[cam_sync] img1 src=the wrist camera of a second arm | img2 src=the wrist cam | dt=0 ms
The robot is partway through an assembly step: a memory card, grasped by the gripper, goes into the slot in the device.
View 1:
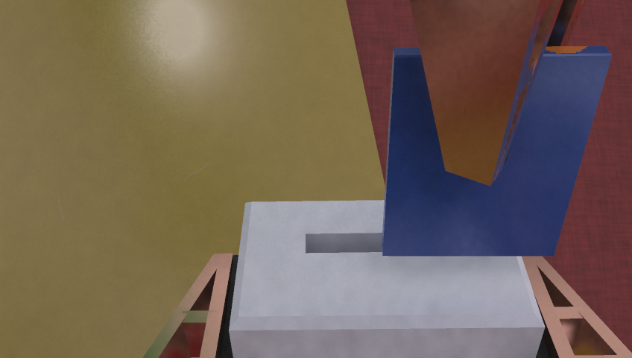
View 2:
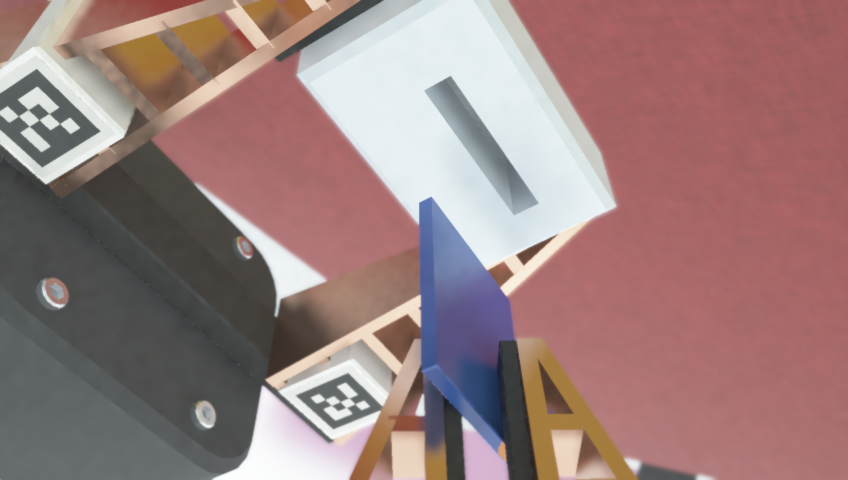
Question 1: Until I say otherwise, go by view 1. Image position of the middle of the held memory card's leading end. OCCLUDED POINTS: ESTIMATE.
[466, 251]
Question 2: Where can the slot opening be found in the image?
[387, 242]
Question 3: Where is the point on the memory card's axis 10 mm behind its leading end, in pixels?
[475, 198]
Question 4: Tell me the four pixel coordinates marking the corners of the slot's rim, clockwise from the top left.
[305, 233], [466, 231], [471, 251], [305, 253]
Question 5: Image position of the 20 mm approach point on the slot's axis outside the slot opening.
[393, 141]
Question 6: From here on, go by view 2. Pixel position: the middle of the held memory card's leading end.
[466, 252]
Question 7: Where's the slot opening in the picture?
[484, 149]
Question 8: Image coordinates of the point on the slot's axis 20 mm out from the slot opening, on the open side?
[494, 237]
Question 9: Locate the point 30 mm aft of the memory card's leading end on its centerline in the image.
[478, 412]
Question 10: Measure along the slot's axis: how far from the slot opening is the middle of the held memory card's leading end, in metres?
0.0072 m
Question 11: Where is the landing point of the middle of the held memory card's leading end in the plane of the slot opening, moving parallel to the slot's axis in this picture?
[464, 222]
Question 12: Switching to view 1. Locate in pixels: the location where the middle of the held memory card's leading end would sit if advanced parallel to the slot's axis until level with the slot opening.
[460, 285]
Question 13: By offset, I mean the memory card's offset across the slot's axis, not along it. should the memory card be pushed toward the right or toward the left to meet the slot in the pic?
toward the left
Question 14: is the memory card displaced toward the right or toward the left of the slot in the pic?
toward the right
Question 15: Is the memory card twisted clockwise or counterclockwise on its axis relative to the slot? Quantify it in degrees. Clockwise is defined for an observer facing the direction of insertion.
Clockwise, 1 deg
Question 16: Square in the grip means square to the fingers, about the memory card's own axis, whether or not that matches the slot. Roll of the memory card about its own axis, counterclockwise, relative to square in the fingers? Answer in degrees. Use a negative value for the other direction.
31
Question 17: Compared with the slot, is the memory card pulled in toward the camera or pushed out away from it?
Pulled in
